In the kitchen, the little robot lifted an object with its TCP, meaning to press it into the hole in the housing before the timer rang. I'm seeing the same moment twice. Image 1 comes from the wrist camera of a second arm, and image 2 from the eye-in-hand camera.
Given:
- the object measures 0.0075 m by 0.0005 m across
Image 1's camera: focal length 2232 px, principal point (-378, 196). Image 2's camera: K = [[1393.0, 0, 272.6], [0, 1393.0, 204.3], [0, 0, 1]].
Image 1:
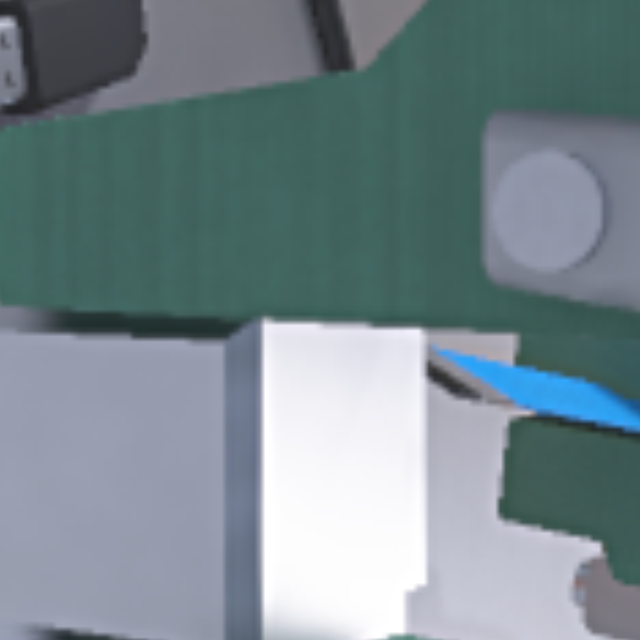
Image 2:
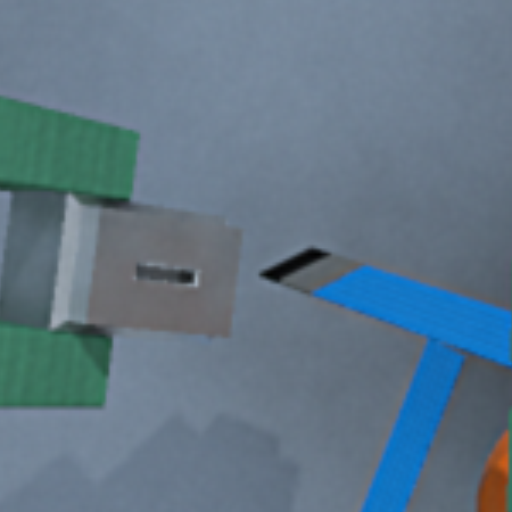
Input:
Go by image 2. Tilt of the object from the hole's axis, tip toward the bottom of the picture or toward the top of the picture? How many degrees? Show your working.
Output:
Tip at (286, 261)
30 mm back along its center line: (465, 323)
If it were straight, that would be at (472, 279)
The difference has a component of 43.9 px toward the bottom of the picture
At about 10.53 px/mm, that's 43.9 / 10.53 = 4.2 mm
Its tail end leans asin(4.2 / 30) = 8° that way, so its tip points toward the top of the picture
Final answer: Up, 8°
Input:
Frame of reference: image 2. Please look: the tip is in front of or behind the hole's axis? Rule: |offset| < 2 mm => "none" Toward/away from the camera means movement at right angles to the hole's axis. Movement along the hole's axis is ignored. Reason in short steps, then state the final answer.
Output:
Image 2: tip at (286, 261), hole at (167, 274)
Image 1: tip at (411, 364), hole at (245, 439)
Let g be the gap along the axis, d the offset away from image 2's camera, and s the offset downward in image 2
s ≈ -3.1 mm
In image 2 it looks 13.0 mm out along the axis: 0.52 g + 0.85 d + 0.01 s = 13.0
In image 1 it looks 11.6 mm out along the axis: 0.46 g - 0.86 d - 0.22 s = 11.6
Solving: g = 24.4 mm, d = 0.4 mm
Final answer: none
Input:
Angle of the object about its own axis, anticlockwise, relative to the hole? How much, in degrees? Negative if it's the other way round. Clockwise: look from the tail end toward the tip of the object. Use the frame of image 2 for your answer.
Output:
+30
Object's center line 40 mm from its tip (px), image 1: (612, 405)
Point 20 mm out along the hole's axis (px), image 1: (387, 415)
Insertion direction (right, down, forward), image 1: [-0.67, 0.00, -0.74]
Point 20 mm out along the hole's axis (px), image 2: (258, 285)
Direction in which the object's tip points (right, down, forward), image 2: [-0.56, -0.16, 0.81]
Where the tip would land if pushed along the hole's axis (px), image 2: (172, 250)
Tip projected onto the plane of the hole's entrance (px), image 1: (241, 387)
